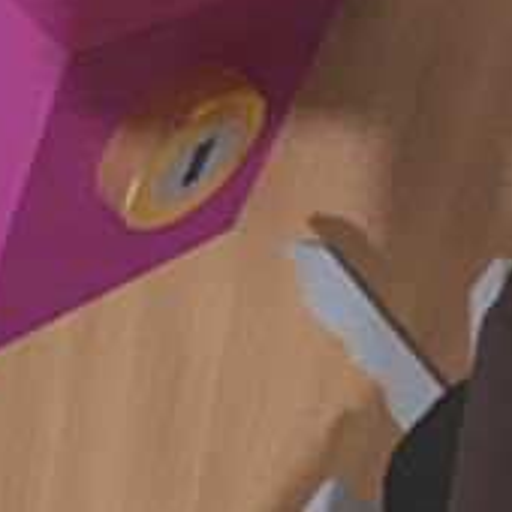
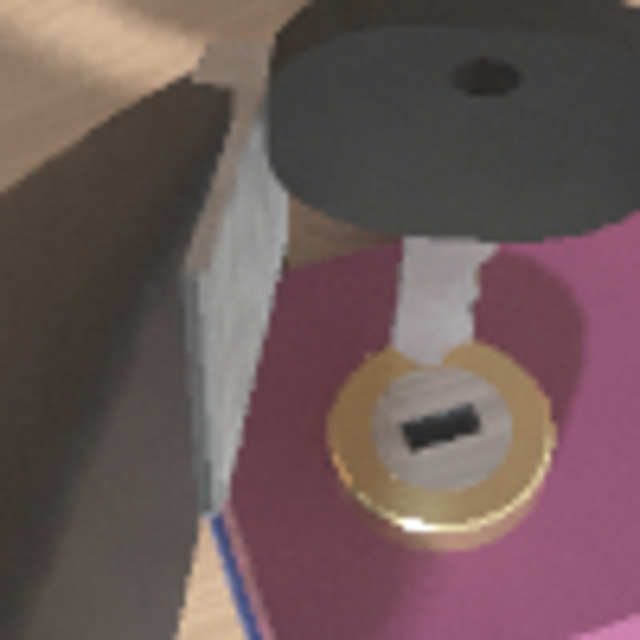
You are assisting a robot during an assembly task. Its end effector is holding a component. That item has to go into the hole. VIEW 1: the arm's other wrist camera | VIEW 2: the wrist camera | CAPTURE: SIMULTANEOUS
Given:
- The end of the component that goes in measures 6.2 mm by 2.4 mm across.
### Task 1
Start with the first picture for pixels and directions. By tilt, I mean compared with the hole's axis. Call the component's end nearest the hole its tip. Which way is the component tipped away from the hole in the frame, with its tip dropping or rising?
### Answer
rising
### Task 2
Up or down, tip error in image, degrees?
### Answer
Up 5.5°
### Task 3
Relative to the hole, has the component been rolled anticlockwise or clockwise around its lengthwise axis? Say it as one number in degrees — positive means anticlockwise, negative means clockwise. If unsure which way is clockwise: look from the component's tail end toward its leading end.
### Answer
-21.1
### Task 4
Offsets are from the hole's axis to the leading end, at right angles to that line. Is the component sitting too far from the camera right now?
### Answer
No
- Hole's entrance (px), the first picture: (198, 162)
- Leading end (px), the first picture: (296, 247)
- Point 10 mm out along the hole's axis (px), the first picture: (262, 226)
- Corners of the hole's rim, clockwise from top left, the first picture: (197, 144), (217, 135), (198, 179), (178, 188)
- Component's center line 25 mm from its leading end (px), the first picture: (445, 430)
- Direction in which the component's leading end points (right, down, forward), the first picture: [-0.61, -0.74, 0.26]
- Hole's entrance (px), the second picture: (441, 427)
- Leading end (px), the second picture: (430, 350)
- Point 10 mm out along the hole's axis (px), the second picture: (444, 372)
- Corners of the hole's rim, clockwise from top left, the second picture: (398, 424), (472, 402), (484, 431), (410, 453)
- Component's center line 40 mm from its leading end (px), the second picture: (481, 77)
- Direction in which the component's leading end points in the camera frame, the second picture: [-0.12, 0.58, 0.81]
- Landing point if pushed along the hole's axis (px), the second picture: (426, 432)
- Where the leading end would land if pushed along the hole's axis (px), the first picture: (201, 153)
